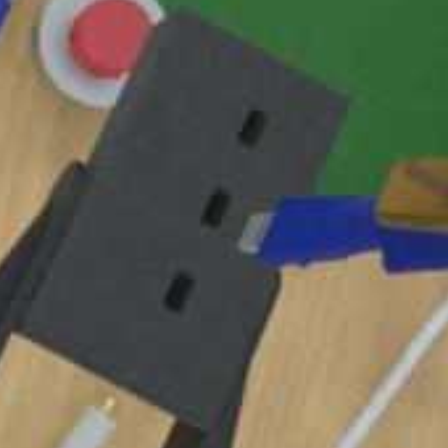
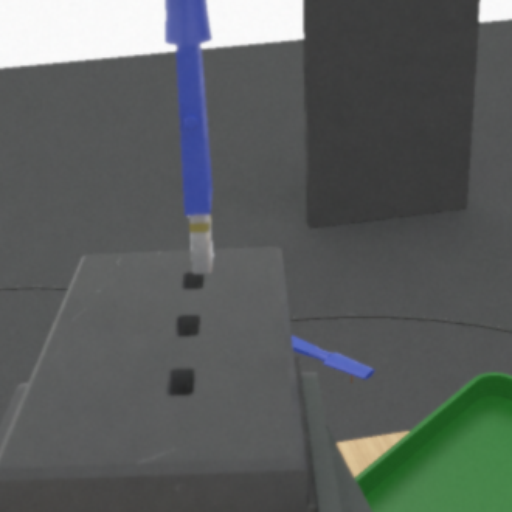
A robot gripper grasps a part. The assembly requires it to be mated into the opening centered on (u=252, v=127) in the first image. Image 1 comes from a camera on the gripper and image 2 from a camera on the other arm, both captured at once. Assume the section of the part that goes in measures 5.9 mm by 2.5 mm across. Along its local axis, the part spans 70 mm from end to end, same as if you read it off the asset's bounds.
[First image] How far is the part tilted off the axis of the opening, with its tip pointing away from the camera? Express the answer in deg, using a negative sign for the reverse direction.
0
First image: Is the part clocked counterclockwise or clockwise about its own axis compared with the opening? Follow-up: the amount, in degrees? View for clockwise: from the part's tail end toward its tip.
0°
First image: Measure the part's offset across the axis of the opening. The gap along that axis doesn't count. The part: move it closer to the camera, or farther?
Farther
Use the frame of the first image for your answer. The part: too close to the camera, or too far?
Too close
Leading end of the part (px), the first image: [251, 234]
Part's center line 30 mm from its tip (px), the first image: [351, 226]
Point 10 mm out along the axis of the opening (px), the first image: [279, 119]
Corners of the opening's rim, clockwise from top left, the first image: [251, 106], [268, 115], [253, 149], [236, 140]
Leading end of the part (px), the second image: [203, 265]
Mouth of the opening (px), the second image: [193, 280]
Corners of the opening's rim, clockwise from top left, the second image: [183, 272], [204, 271], [203, 288], [181, 289]
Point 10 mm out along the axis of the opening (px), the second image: [189, 221]
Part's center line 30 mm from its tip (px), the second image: [188, 38]
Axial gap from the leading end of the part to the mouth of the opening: 10.8 mm
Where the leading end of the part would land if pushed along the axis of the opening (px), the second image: [207, 337]
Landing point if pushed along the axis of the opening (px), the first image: [223, 236]
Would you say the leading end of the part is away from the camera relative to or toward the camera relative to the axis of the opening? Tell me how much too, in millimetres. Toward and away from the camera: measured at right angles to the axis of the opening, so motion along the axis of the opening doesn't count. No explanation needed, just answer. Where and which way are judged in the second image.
Toward, 19.5 mm
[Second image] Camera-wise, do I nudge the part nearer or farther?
farther
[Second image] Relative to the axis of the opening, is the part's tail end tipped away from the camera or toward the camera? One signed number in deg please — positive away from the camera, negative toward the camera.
0
